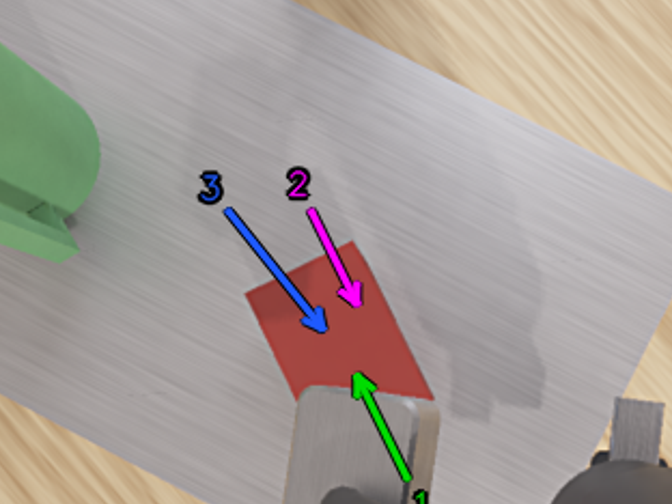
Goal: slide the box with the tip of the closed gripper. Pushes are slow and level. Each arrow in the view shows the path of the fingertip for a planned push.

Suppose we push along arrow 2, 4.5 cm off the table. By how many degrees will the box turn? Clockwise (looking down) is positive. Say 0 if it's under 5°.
24
